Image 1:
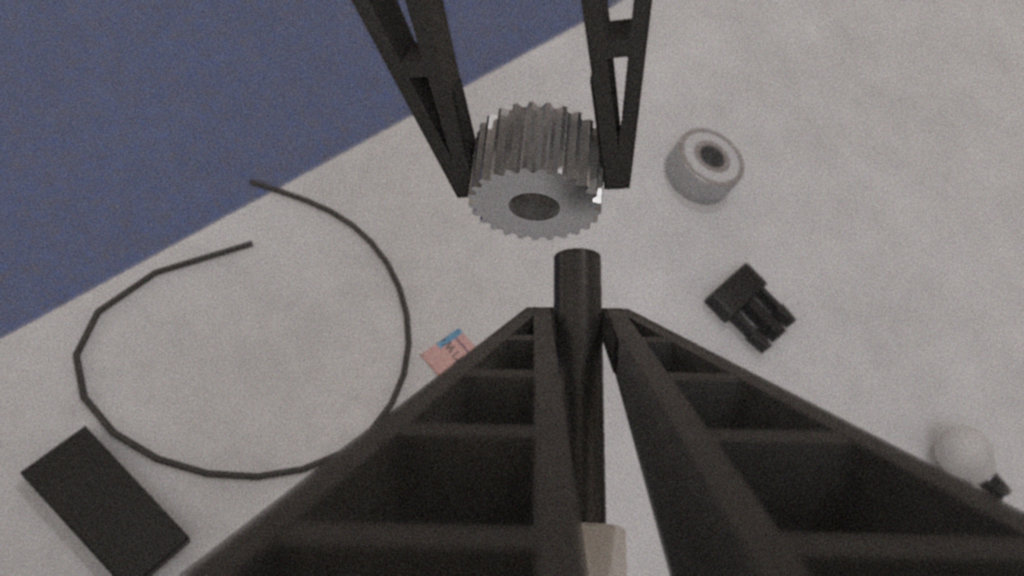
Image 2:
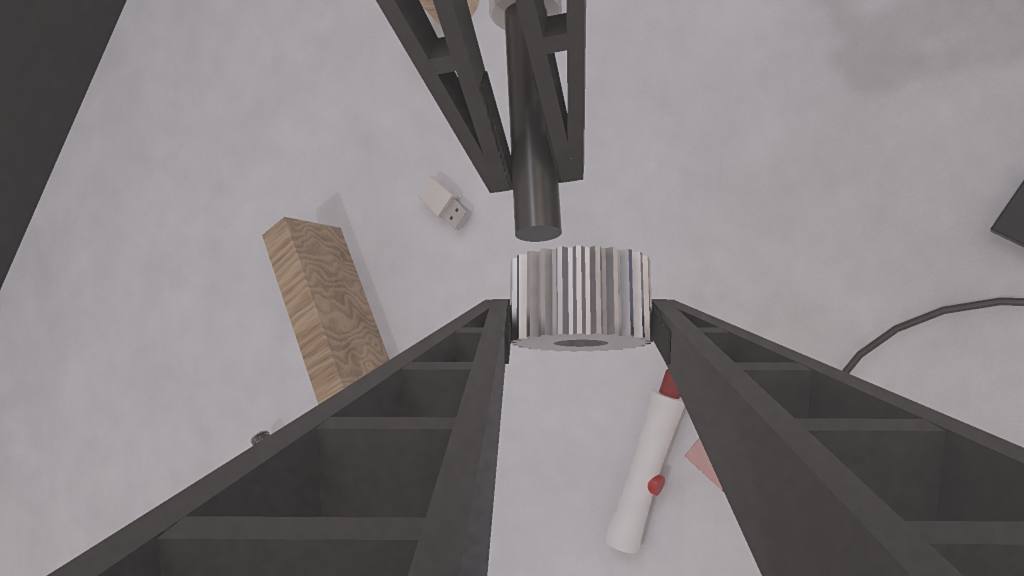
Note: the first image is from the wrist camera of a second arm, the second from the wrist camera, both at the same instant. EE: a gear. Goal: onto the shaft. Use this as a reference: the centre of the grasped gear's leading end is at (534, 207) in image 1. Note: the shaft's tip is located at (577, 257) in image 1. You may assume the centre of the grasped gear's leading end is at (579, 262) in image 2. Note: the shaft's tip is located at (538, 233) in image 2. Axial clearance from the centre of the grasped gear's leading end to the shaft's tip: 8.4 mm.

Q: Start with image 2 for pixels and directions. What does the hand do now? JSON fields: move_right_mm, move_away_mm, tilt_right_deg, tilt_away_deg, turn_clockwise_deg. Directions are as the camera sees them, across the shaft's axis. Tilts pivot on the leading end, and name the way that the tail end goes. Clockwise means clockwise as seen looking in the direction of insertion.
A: {"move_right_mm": -7.5, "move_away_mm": 6.1, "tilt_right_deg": 3, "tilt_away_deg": -5, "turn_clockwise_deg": 0}
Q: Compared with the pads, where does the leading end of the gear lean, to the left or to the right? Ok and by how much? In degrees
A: 0 degrees
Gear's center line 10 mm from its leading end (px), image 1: (538, 164)
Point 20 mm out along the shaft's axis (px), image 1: (576, 167)
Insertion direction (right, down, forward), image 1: [-0.02, 0.93, -0.37]
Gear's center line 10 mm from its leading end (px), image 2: (580, 316)
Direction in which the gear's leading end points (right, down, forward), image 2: [0.00, -0.98, 0.20]
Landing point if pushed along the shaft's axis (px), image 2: (576, 220)
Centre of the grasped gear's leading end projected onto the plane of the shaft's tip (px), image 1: (533, 247)
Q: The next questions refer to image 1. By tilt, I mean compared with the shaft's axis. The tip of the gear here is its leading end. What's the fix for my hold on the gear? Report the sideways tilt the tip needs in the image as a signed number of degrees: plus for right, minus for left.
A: 4°
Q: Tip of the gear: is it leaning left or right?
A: Left.
